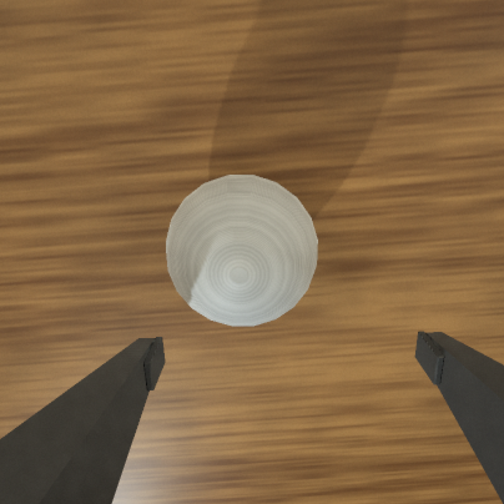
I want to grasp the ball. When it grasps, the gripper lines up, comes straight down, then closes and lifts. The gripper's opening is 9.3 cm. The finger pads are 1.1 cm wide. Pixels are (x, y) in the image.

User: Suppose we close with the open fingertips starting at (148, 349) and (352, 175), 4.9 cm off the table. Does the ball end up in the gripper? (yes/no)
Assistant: no
